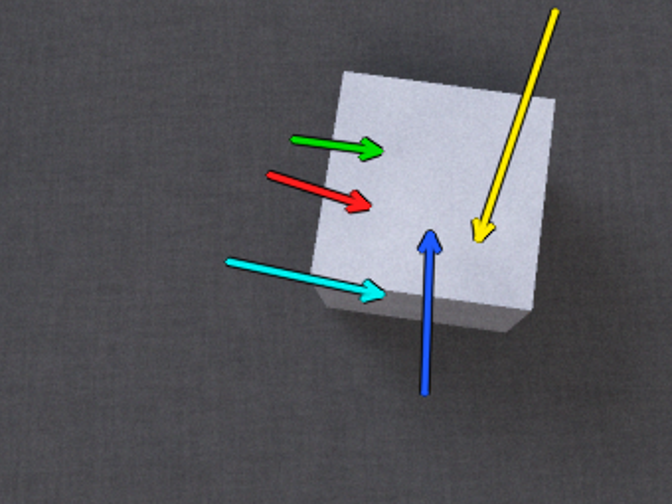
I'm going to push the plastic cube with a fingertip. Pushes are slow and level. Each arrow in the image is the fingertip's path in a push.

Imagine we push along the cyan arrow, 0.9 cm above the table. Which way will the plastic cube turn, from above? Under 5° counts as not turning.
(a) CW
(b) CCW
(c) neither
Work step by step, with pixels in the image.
The push goes from (228, 261) to (380, 294).
In the image, it goes mostly right.
The center of mass is at (431, 212). Projected to the push's height, it's at (428, 226).
The push's line passes below the center of mass.
Pushing right, below the center of mass, turns it counterclockwise.
Answer: b
